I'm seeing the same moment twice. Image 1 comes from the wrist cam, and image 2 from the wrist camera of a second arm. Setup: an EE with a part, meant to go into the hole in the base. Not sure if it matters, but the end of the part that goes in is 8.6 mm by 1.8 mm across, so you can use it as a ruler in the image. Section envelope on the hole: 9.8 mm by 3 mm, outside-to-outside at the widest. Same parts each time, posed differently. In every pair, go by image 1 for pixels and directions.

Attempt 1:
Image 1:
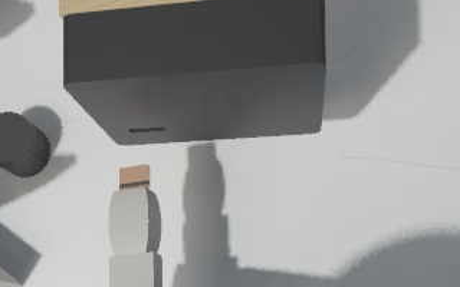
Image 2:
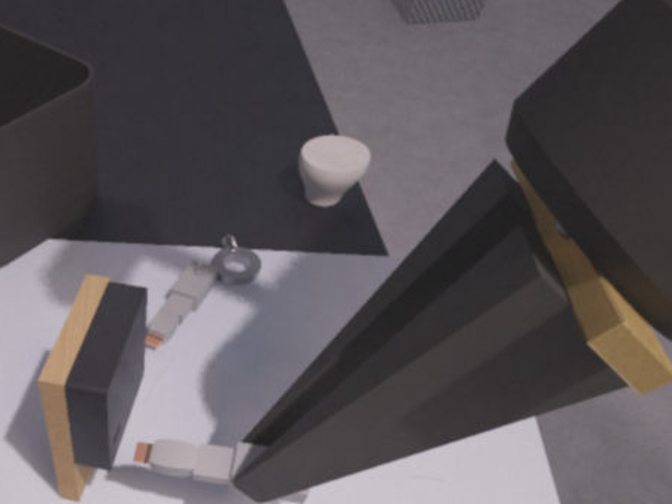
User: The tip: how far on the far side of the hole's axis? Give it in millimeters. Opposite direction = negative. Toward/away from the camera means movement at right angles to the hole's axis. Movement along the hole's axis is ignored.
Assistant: 4.5
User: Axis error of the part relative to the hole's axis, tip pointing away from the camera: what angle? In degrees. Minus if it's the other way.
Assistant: 4
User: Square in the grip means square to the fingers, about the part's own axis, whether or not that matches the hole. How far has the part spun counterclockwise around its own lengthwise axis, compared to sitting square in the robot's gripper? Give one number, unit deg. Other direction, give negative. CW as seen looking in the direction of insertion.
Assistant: 23
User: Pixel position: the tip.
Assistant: [134, 166]

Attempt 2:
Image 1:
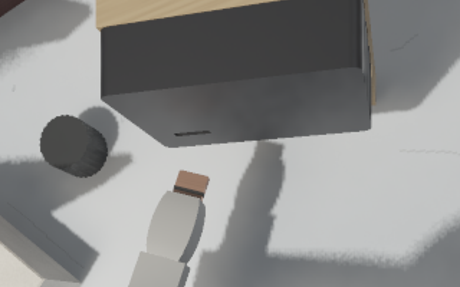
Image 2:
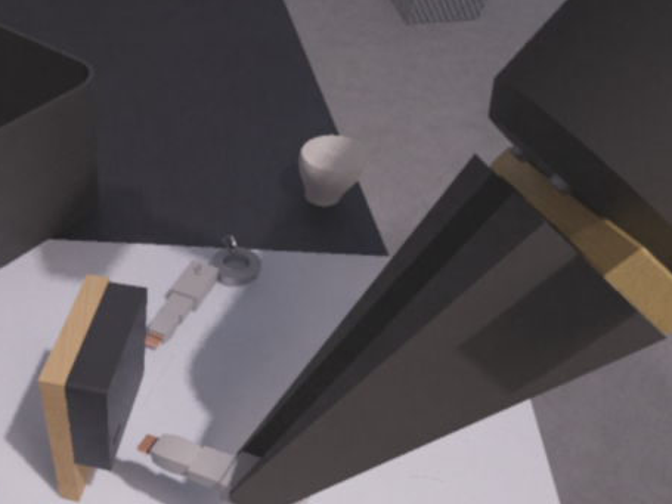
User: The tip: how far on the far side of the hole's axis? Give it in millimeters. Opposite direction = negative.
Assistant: 2.2
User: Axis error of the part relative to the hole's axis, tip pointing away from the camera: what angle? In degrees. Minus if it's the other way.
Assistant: 4
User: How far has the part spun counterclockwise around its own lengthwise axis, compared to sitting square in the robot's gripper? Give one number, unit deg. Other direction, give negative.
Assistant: 17
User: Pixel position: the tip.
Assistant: [195, 174]

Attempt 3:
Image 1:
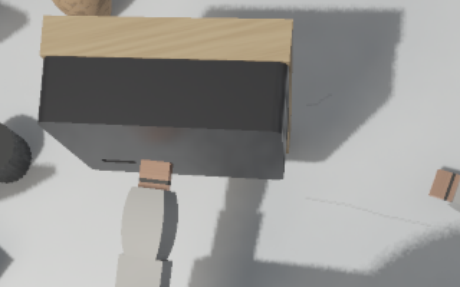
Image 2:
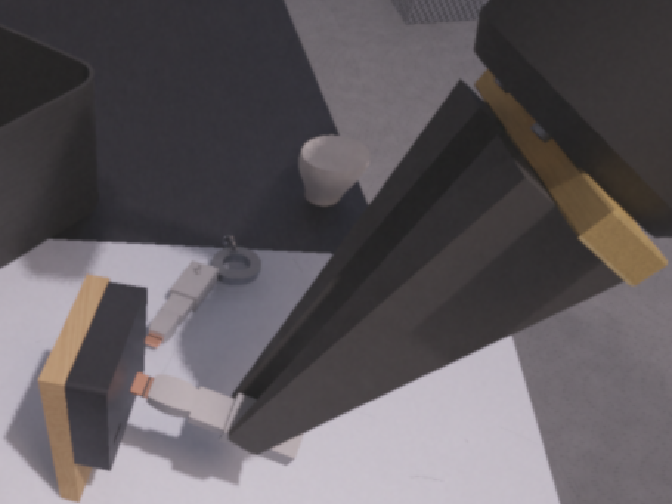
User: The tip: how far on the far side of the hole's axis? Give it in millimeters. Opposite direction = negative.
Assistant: -18.6
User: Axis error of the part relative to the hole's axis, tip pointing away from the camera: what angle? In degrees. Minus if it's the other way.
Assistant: -10
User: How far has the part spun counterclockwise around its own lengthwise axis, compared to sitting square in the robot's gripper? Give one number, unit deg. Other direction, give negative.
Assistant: 27
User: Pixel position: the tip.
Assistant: [157, 161]

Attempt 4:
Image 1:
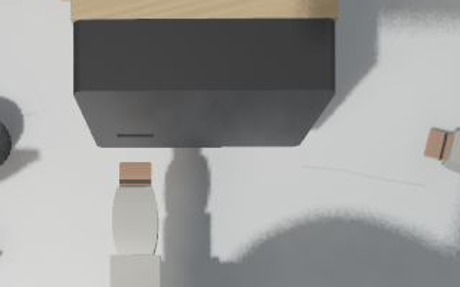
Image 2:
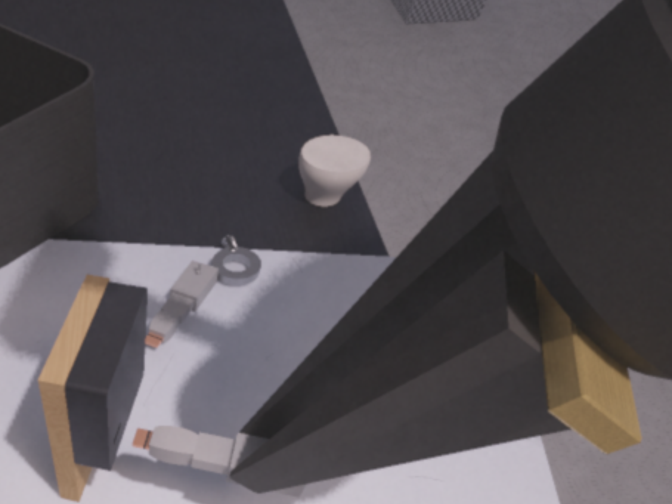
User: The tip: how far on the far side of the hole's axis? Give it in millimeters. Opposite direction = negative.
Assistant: 0.0
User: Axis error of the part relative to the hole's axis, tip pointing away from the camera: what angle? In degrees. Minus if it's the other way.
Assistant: 0
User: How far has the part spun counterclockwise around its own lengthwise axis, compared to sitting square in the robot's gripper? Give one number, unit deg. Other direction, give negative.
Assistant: 0
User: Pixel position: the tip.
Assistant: [135, 163]

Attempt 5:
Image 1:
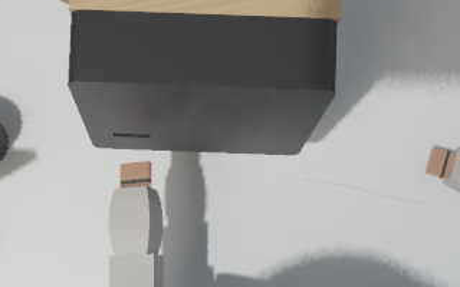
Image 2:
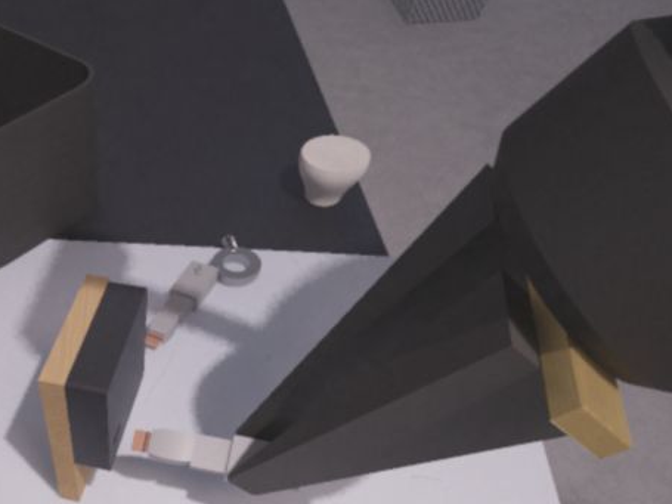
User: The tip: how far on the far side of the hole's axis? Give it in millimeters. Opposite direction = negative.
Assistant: 3.2
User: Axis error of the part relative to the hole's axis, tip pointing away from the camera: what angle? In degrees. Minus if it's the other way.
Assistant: -2
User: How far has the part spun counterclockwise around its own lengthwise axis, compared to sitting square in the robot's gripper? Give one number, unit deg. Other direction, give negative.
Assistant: 23
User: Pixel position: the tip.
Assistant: [135, 163]
